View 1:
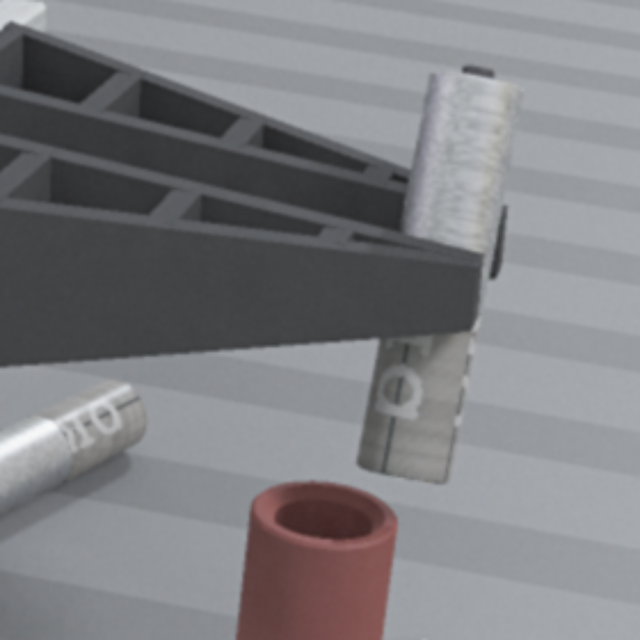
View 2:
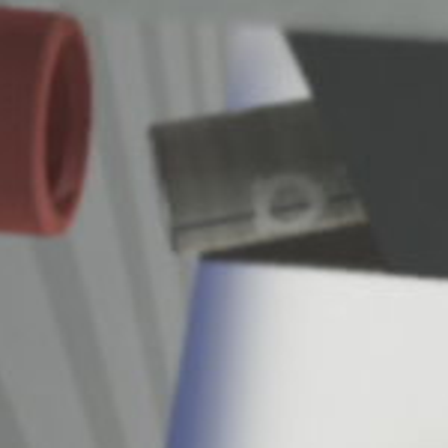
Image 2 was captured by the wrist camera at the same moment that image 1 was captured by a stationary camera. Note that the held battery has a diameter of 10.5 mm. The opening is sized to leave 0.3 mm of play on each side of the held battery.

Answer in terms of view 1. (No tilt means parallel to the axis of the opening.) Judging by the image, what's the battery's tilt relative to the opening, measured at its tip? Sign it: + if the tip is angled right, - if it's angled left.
-3°

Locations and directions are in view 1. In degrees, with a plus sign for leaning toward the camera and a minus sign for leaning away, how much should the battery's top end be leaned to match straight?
+20°

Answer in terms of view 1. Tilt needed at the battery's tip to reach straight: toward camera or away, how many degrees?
Away, 20°
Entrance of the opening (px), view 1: (324,511)
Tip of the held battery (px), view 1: (402,475)
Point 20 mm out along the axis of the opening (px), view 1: (345,344)
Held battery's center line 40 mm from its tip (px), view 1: (470,115)
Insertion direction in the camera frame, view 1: [-0.12, 0.93, 0.34]
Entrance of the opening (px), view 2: (67,126)
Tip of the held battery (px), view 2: (158,191)
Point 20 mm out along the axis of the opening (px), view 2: (340,150)
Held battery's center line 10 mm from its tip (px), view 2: (283,168)
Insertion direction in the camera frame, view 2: [-1.00, -0.09, -0.02]
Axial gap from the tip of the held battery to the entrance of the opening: 6 mm
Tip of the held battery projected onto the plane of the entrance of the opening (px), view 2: (84,184)
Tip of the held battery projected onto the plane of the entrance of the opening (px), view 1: (395,522)

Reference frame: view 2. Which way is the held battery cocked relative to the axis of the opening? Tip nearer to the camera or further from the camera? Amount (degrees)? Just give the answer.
Nearer, 13 deg

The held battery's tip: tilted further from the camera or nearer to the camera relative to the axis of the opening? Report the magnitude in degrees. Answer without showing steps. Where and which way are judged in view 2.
Nearer, 13 deg
